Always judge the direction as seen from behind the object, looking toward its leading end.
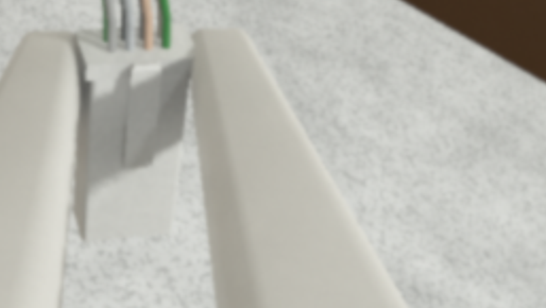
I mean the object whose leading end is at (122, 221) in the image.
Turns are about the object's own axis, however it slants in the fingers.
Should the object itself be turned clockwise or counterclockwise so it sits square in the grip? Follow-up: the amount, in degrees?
13° clockwise

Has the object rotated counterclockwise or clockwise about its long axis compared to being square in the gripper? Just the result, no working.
counterclockwise
